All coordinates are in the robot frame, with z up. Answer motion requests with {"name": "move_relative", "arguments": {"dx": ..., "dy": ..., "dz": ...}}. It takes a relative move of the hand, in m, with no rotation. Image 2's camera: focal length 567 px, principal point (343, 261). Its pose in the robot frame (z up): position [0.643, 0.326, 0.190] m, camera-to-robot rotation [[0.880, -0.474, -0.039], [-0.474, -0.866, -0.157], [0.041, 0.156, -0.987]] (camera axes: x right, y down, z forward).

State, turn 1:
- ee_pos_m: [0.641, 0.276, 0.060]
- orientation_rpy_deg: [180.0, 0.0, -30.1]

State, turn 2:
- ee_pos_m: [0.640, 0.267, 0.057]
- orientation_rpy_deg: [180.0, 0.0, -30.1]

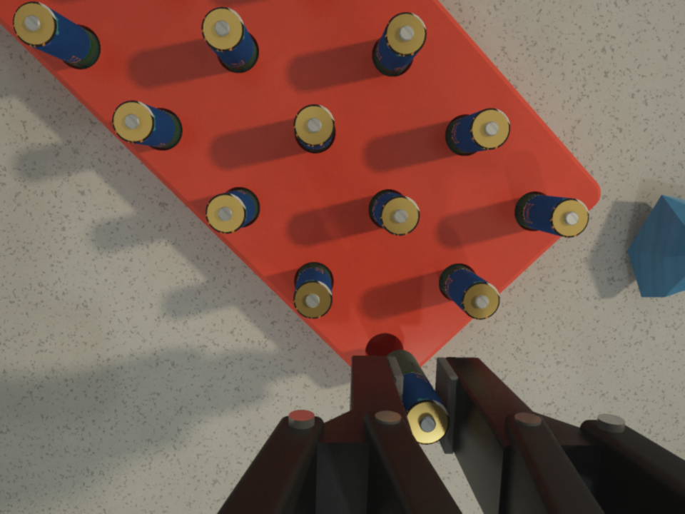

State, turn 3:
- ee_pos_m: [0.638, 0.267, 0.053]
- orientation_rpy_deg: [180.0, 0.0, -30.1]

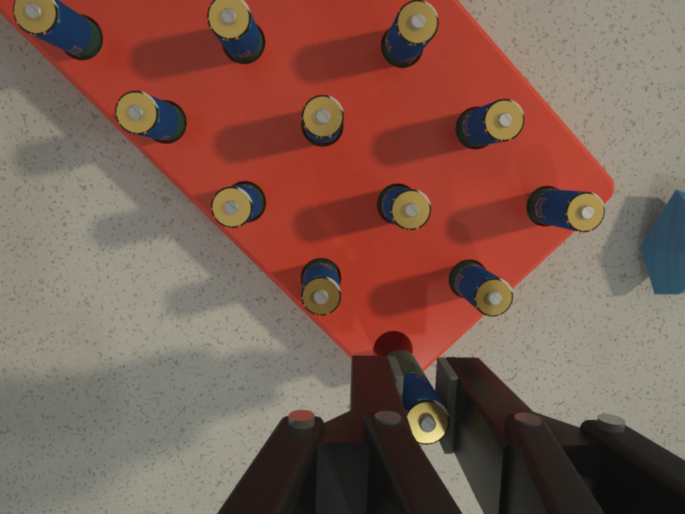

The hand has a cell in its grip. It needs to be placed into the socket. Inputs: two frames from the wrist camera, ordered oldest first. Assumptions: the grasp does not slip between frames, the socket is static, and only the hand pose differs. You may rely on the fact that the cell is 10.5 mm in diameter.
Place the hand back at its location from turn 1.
{"name": "move_relative", "arguments": {"dx": 0.003, "dy": 0.009, "dz": 0.007}}

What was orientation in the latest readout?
[180.0, 0.0, -30.1]
